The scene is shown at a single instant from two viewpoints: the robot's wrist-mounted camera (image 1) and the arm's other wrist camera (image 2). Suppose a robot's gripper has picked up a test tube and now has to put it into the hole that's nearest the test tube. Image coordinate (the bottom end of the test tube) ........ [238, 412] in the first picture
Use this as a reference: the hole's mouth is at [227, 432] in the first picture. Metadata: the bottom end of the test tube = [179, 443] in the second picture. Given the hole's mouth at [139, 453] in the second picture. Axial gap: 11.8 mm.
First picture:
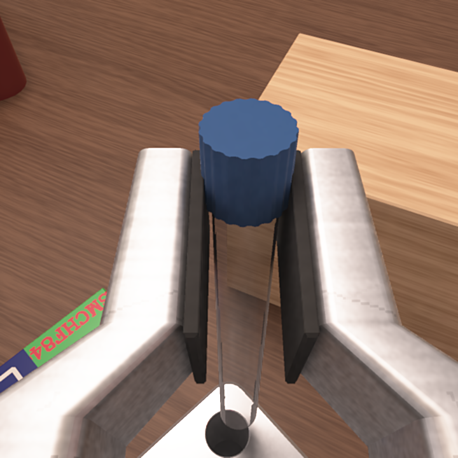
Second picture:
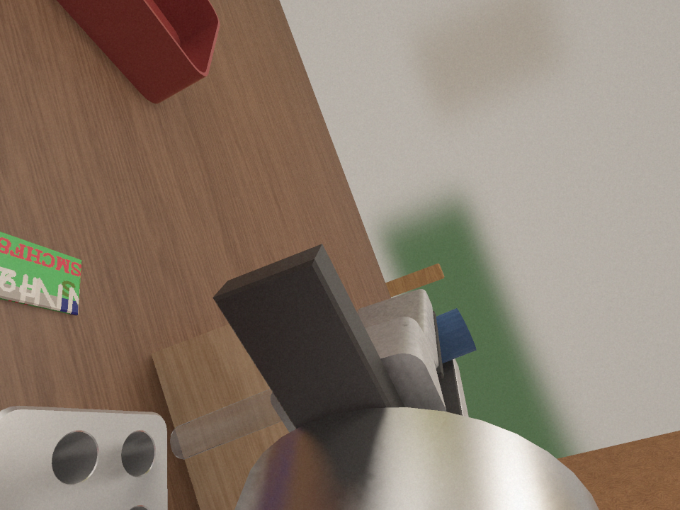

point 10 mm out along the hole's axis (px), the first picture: [227, 424]
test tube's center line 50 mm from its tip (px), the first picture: [241, 314]
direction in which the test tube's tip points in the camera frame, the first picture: [0.00, 0.67, 0.75]
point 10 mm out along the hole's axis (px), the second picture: [165, 445]
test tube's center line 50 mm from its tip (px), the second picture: [325, 385]
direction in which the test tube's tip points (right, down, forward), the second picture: [-0.91, 0.40, 0.13]
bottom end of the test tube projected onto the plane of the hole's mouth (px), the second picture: [149, 452]
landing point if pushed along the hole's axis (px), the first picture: [237, 422]
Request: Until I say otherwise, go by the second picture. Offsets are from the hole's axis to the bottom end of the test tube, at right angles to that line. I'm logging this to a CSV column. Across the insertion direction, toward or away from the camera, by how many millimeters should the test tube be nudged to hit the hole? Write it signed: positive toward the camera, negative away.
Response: 4.1
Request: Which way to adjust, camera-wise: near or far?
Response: Near.
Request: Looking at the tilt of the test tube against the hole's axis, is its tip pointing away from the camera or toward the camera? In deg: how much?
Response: toward, 5°
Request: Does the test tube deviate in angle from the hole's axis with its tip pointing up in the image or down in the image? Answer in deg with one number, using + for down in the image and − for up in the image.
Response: 4
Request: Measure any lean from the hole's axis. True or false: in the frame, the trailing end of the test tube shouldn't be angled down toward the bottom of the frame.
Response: False
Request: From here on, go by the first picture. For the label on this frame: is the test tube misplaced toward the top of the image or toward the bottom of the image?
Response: Top
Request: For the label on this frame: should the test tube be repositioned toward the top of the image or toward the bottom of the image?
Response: Bottom
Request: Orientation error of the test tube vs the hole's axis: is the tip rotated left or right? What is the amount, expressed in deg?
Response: 0°
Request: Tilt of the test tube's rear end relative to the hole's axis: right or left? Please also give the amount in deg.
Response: 0°
